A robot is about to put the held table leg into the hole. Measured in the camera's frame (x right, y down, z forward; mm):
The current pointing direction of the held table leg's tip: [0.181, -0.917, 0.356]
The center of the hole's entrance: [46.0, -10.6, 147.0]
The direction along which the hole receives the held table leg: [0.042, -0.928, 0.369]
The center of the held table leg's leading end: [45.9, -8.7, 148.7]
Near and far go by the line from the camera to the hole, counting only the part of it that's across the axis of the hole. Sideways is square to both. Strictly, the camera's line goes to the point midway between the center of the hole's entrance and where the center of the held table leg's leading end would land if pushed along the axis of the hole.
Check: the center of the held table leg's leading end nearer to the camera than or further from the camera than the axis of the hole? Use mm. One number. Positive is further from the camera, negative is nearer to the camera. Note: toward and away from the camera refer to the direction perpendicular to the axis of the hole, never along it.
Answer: 2.1
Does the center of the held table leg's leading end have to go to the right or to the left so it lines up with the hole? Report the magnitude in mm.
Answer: right, 0.7 mm
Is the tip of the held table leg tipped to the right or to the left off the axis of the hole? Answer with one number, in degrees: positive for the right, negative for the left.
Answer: 7.8
